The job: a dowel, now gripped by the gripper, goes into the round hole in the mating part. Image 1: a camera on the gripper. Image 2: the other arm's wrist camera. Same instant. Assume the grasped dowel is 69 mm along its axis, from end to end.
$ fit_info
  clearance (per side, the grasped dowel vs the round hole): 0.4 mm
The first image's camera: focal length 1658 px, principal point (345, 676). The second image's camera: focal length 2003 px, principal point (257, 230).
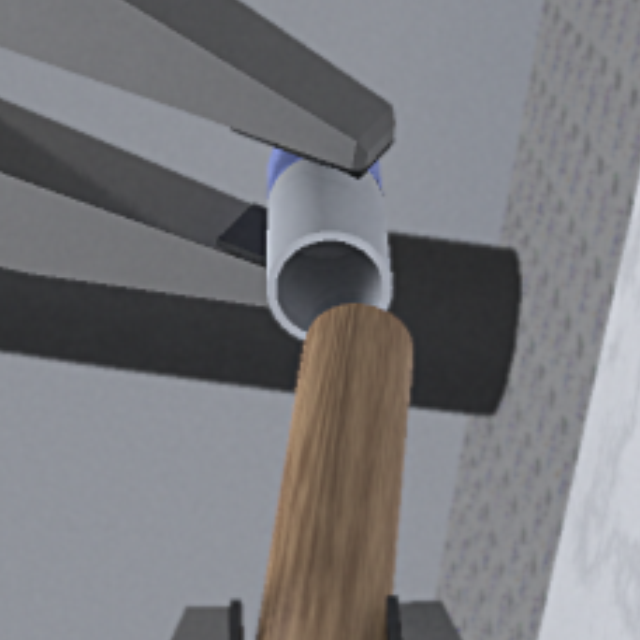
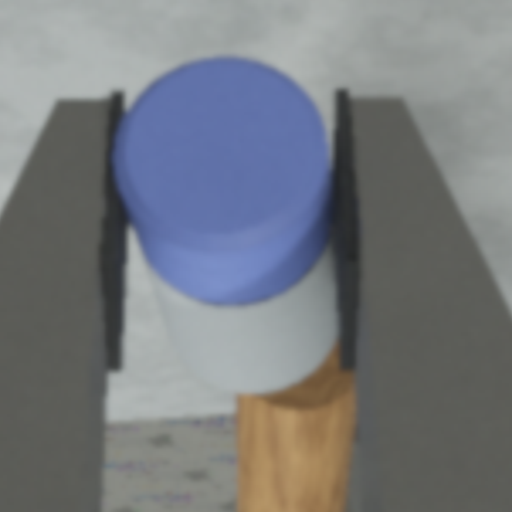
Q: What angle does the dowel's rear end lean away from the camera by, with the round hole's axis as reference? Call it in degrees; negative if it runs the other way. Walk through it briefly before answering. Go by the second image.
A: Tip at (299, 351)
30 mm back along its center line: (293, 455)
If it were straight, that would be at (312, 432)
The difference has a component of 19.9 px toward the camera
At about 8.19 px/mm, that's 19.9 / 8.19 = 2.4 mm
Its rear end leans asin(2.4 / 30) = 5° that way, so its tip points away from the camera
Final answer: -5
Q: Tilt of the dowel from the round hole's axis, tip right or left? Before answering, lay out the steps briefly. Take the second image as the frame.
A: Tip at (299, 351)
30 mm back along its center line: (293, 455)
If it were straight, that would be at (312, 432)
The difference has a component of 21.9 px left
At about 8.49 px/mm, that's 21.9 / 8.49 = 2.6 mm
Its rear end leans asin(2.6 / 30) = 5° that way, so its tip points right
Final answer: right
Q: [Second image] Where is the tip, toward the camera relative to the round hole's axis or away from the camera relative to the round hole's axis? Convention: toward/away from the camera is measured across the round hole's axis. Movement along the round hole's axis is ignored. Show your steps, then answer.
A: The second image: tip at (299, 351), round hole at (253, 308)
The first image: tip at (358, 350), round hole at (329, 289)
Let g be the gap along the axis, d the offset away from the second image's camera, and s the offset to the right in the second image
s ≈ 3.7 mm
In the second image it looks 5.3 mm out along the axis: 0.35 g - 0.94 d + 0.03 s = 5.3
In the first image it looks 7.5 mm out along the axis: 0.48 g + 0.31 d - 0.82 s = 7.5
Solving: g = 20.6 mm, d = 2.1 mm
Final answer: away
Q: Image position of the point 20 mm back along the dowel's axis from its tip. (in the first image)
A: (346, 449)
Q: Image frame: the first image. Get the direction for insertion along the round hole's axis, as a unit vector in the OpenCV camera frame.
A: [-0.03, -0.67, 0.75]
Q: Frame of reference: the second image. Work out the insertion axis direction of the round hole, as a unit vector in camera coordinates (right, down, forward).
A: [-0.07, -0.38, -0.92]
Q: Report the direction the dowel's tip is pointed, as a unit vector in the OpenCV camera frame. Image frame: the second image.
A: [0.00, -0.46, -0.89]
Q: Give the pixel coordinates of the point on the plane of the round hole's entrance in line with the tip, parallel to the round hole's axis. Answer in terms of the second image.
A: (288, 281)
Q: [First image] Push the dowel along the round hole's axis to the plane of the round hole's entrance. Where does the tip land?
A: (353, 269)
